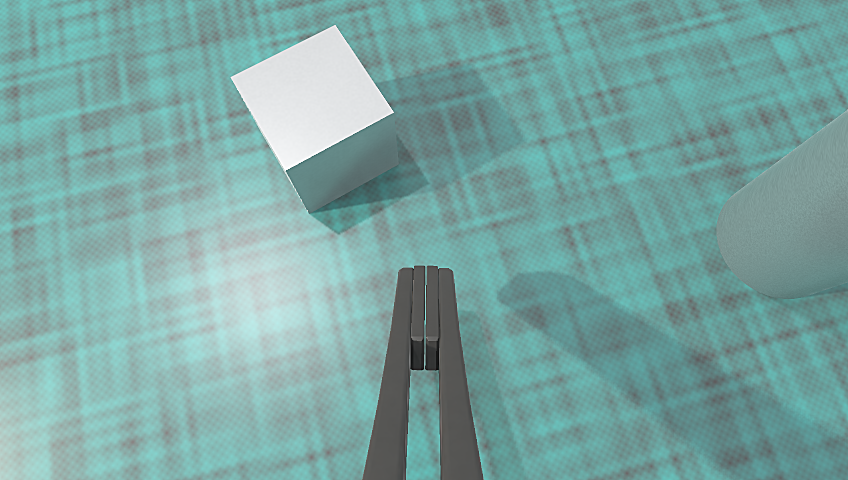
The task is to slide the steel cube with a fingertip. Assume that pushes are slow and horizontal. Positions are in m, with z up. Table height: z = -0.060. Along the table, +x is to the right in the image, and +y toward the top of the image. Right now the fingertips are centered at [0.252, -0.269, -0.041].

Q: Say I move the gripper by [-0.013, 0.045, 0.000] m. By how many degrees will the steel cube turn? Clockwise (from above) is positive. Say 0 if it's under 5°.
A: -41

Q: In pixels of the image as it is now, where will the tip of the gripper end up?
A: [366, 85]

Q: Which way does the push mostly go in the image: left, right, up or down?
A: up

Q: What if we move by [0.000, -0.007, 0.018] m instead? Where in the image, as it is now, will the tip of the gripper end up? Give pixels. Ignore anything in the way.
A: [426, 297]

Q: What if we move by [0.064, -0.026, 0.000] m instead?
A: [768, 416]
